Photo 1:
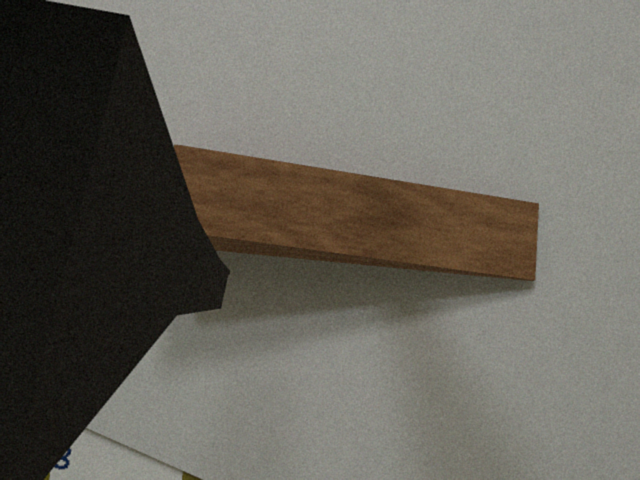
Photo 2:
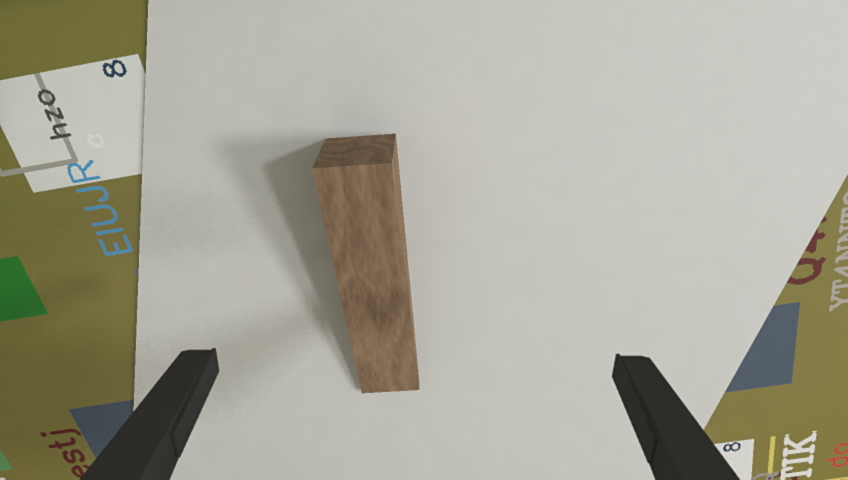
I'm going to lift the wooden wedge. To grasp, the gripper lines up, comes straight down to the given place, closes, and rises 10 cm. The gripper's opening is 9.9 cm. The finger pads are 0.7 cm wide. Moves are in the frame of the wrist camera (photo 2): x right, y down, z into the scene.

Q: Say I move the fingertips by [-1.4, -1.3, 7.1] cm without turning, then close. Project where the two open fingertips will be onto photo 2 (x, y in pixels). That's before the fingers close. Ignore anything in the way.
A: [242, 286] and [515, 290]

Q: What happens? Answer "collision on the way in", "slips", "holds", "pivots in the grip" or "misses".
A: misses

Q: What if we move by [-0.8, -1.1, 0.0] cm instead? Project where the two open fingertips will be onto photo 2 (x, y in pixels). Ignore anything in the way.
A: [186, 313] and [582, 319]

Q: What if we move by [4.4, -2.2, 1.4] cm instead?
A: [395, 269] and [759, 274]

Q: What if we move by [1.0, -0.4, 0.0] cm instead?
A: [257, 345] and [652, 350]
